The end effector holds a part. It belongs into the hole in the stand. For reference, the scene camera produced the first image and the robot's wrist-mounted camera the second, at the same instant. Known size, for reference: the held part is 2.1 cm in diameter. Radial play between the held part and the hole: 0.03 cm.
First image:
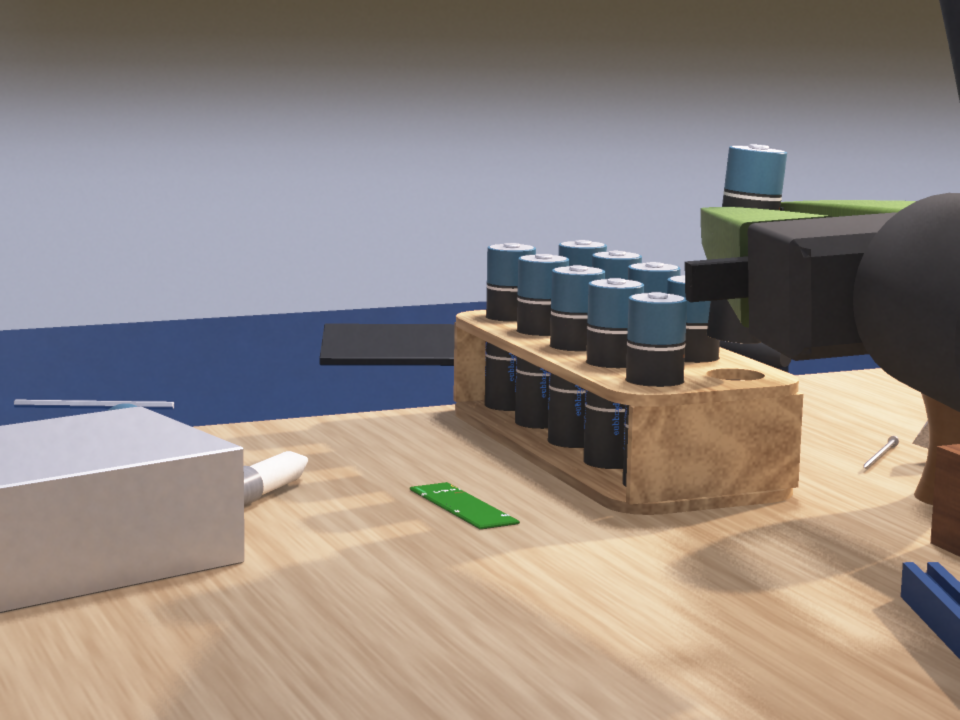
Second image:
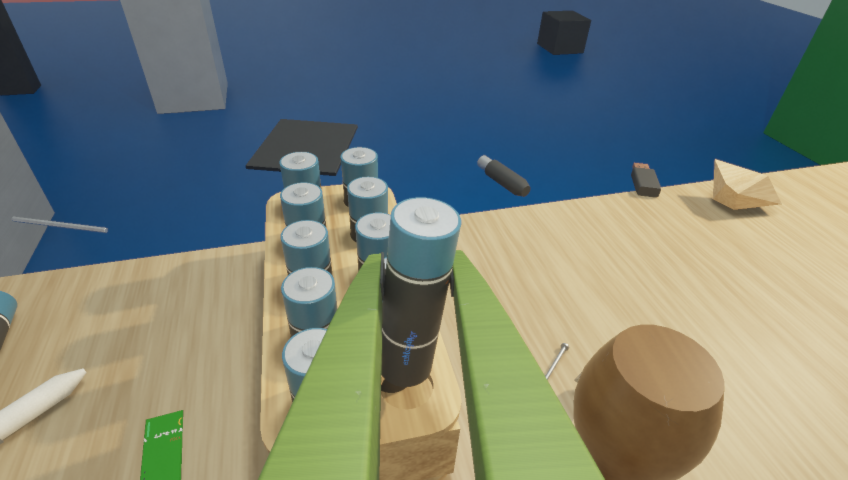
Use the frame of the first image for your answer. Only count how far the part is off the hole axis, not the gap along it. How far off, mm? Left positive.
0.8 mm

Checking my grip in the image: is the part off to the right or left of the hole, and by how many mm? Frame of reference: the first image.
Left, 0.8 mm

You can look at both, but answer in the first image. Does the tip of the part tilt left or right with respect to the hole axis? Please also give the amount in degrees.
left, 4.3°

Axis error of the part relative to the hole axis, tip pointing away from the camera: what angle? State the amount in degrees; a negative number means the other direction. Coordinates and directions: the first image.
-1.6

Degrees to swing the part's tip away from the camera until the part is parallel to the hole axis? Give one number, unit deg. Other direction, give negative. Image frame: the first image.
1.6

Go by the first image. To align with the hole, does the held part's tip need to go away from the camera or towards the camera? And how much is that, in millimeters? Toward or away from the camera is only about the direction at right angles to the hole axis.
away, 0.3 mm
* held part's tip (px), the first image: (734, 338)
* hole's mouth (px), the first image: (735, 374)
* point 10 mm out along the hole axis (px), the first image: (736, 348)
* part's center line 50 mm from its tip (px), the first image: (751, 203)
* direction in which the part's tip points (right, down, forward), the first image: [-0.09, 0.98, 0.18]
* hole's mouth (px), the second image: (406, 385)
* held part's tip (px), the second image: (404, 364)
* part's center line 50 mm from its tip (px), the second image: (418, 267)
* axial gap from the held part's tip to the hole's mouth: 13.6 mm
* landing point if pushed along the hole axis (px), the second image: (404, 385)
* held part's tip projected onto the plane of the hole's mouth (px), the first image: (733, 374)

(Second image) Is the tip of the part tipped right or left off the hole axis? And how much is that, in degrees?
left, 4.6°
